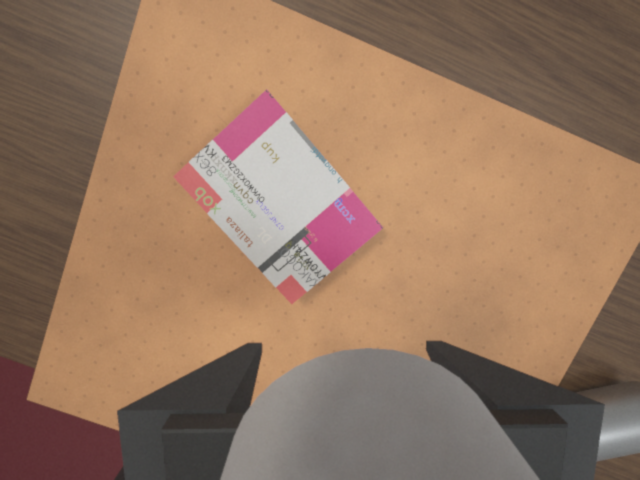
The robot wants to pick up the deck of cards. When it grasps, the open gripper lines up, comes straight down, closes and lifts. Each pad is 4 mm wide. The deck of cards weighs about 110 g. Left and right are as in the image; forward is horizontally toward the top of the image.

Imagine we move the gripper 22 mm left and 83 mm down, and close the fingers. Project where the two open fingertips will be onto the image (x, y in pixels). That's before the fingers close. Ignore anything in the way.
(246, 282) and (348, 281)

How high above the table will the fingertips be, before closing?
10 mm

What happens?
It slips out as the fingers close.

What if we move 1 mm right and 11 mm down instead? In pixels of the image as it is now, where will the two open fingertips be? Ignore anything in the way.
(268, 334) and (420, 332)

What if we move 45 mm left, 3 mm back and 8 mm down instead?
(152, 344) and (308, 342)

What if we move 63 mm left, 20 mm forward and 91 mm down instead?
(181, 248) and (282, 247)

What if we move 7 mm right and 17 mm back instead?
(282, 387) and (442, 385)

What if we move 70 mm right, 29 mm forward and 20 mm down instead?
(433, 259) and (580, 258)

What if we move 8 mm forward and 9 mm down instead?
(265, 316) and (420, 315)

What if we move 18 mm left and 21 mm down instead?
(227, 324) and (369, 322)
